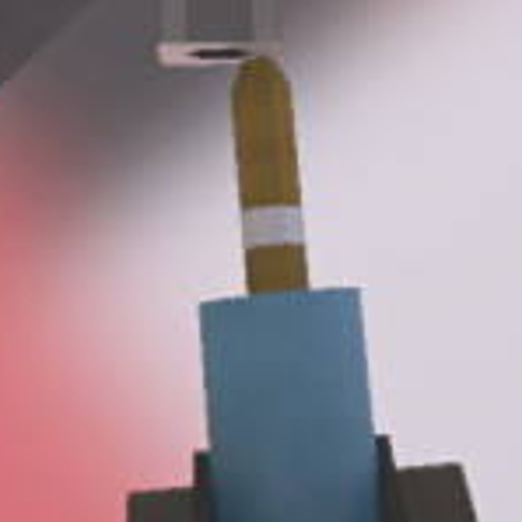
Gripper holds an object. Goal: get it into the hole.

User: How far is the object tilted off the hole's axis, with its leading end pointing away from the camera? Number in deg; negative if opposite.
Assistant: 2
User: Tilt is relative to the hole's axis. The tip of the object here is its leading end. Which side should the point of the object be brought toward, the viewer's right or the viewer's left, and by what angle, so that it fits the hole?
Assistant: The viewer's right, 4°
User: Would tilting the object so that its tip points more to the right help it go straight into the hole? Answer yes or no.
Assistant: yes
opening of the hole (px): (219, 53)
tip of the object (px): (257, 59)
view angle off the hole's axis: 80 deg
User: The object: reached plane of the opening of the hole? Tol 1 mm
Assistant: yes
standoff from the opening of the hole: 0.02 cm
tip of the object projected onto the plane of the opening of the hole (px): (257, 56)
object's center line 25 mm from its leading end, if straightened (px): (266, 496)
